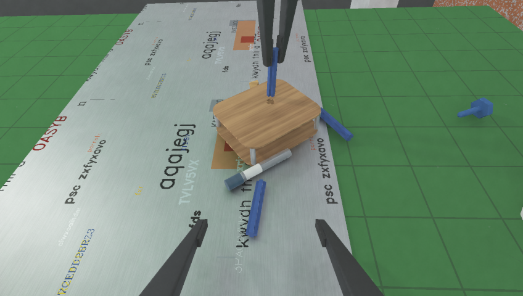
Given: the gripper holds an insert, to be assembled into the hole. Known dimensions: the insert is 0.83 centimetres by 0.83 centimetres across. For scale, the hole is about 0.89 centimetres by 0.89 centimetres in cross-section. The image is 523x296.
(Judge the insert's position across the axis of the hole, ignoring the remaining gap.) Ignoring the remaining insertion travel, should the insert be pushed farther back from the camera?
No.

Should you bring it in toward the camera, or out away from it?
In toward the camera

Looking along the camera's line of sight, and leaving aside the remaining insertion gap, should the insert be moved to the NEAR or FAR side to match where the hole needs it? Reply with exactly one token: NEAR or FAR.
NEAR

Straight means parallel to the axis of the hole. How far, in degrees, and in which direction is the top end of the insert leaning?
4° to the right
